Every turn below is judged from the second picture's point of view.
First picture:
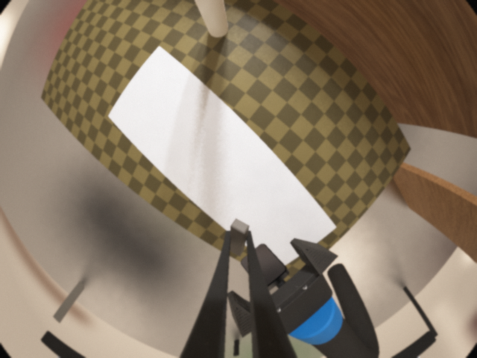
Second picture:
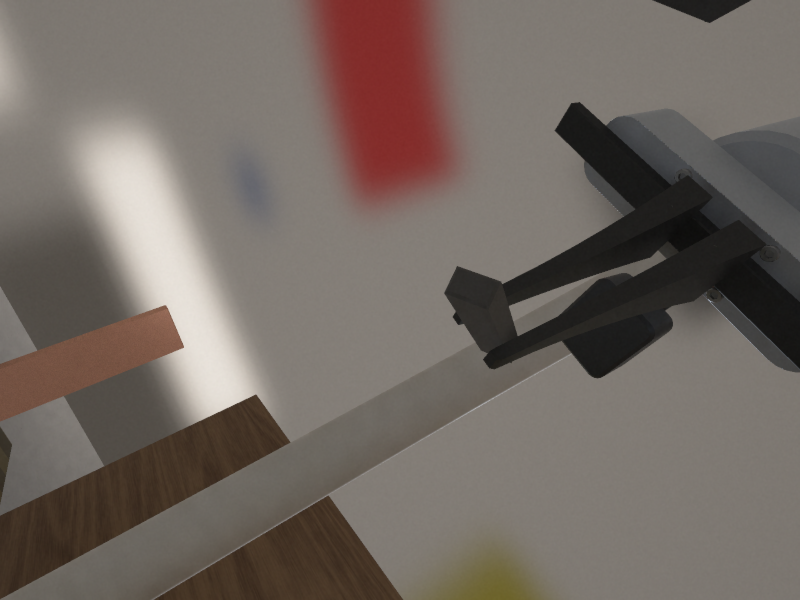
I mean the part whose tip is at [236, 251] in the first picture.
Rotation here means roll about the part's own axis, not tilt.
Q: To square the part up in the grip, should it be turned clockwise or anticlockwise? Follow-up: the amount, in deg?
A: clockwise, 31 degrees
